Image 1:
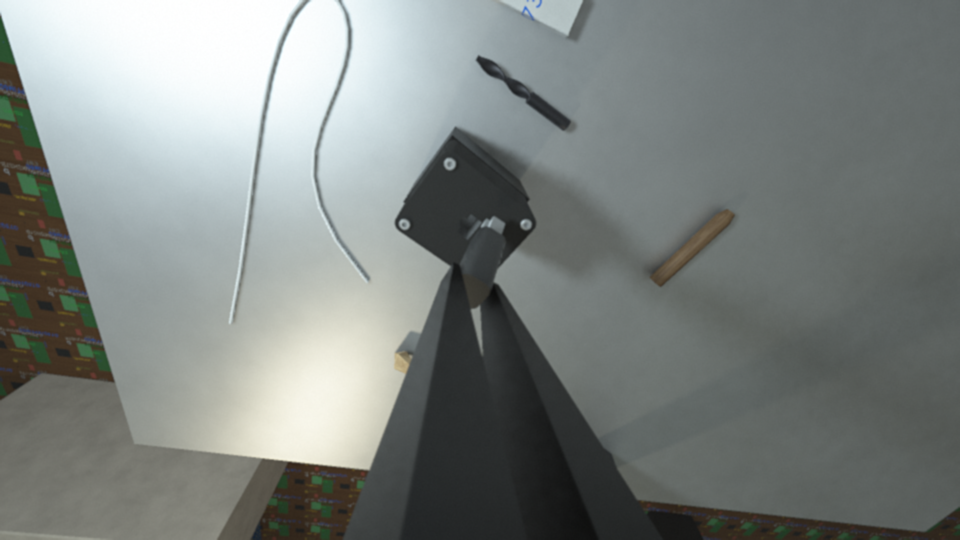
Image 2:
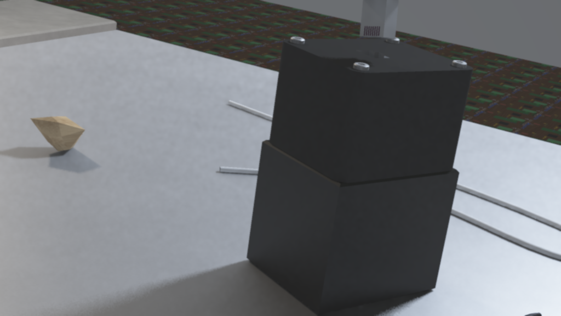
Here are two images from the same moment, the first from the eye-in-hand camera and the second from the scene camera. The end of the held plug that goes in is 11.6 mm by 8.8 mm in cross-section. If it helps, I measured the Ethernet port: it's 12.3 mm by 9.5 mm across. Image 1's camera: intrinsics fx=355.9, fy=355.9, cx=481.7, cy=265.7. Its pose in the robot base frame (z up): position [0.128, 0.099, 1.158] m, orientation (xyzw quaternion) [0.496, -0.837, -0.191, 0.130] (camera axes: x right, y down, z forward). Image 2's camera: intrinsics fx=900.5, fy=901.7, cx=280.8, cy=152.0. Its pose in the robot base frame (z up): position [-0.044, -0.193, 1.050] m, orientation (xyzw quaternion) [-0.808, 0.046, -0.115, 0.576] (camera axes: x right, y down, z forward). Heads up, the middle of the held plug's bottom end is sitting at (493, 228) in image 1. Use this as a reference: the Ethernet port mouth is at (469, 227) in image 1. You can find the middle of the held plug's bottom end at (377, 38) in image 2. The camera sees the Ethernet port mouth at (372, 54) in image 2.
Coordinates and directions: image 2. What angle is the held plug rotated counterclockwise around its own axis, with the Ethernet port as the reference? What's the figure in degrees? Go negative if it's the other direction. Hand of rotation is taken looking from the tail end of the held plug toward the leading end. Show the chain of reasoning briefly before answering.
Across its leading end, its midline runs from (365, 37) to (389, 38)
Matched to the Ethernet port, that would run from (366, 38) to (387, 38)
So it's rolled about 7° counterclockwise
Answer: 7
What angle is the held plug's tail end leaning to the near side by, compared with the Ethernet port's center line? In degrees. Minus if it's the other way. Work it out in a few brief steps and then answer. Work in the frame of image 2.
If it were straight, the held plug would be seen about 80° from end-on
It's seen about 94° from end-on
Its tail end leans 94 - 80 = 14° to the far side, so its leading end points to the near side
Answer: -14
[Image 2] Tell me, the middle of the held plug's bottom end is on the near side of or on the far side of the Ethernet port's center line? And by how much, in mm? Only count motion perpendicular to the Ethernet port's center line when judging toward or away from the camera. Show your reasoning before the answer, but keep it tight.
Image 2: leading end at (377, 38), Ethernet port at (372, 54)
Image 1: leading end at (493, 228), Ethernet port at (469, 227)
Let g be the gap along the axis, d the offset away from image 2's camera, and s the offset to the right in image 2
s ≈ 0.8 mm
In image 2 it looks 6.0 mm out along the axis: 0.98 g + 0.19 d = 6.0
In image 1 it looks 12.1 mm across the axis (right is positive): -0.98 d - 0.18 s = 12.1
Solving: g = 8.5 mm, d = -12.5 mm
Answer: near side, 12.5 mm
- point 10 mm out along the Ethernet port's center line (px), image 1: (469, 234)
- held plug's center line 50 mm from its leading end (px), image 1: (470, 286)
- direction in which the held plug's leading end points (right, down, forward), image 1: [0.20, -0.54, 0.82]
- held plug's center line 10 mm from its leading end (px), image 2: (379, 10)
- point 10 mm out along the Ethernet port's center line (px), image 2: (376, 28)
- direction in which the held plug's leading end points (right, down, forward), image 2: [-0.09, 0.99, 0.07]
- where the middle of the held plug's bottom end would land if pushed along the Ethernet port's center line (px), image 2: (373, 60)
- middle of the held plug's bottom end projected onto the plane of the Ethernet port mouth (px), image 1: (492, 222)
